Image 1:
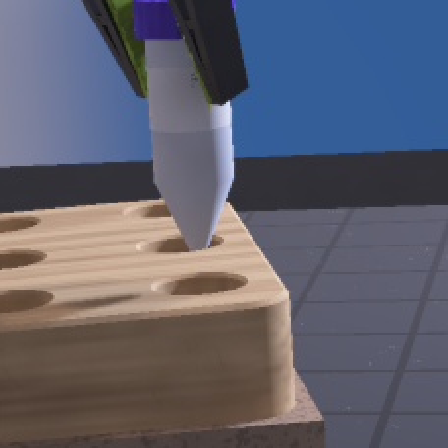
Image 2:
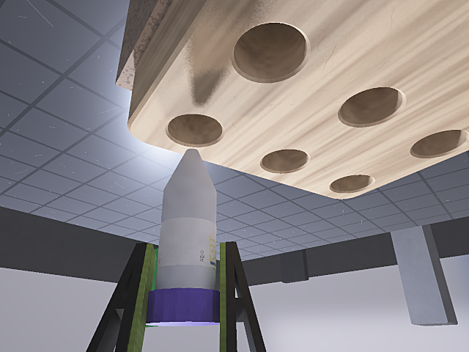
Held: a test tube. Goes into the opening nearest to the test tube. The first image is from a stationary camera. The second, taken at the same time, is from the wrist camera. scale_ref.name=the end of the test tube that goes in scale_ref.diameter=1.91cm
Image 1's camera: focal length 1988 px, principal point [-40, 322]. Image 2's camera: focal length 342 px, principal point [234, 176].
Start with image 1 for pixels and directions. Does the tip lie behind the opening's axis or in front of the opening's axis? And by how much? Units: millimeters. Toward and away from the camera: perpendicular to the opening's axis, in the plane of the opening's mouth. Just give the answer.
0.8 mm in front
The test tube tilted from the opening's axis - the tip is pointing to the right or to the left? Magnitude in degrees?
0 deg
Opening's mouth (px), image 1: [199, 283]
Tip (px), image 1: [198, 247]
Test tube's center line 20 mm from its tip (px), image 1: [193, 166]
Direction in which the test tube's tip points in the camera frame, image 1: [0.09, 0.96, 0.25]
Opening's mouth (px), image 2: [195, 131]
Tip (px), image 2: [192, 151]
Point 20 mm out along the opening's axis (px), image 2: [193, 177]
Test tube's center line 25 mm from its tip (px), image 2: [189, 212]
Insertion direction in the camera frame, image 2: [-0.02, -0.89, 0.45]
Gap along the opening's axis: 9.1 mm
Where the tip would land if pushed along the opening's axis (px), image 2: [193, 131]
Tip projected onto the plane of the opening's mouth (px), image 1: [200, 284]
